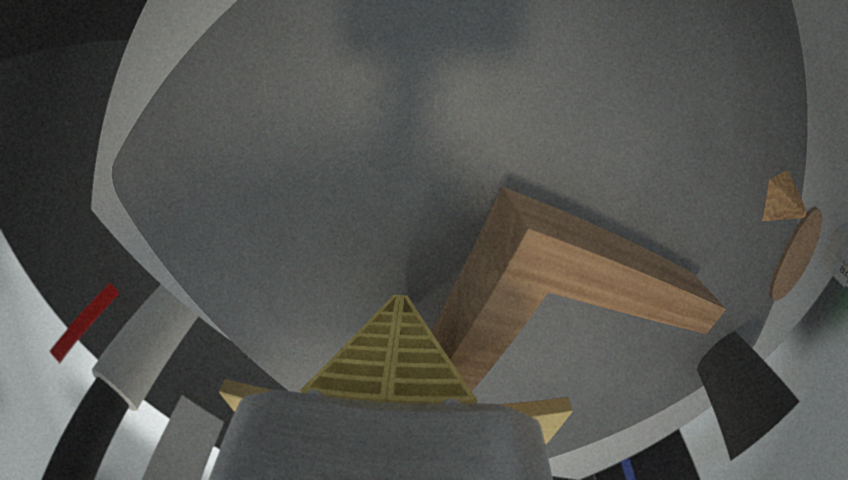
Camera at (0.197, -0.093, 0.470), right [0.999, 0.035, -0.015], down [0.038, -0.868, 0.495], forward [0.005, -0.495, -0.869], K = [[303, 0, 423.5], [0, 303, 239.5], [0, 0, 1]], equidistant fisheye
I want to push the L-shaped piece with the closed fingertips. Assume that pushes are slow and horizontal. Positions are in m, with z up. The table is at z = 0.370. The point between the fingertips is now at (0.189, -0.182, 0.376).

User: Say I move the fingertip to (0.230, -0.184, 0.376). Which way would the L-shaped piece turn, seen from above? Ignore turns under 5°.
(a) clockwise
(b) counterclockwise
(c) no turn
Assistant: b

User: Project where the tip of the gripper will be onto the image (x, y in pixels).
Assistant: (495, 315)
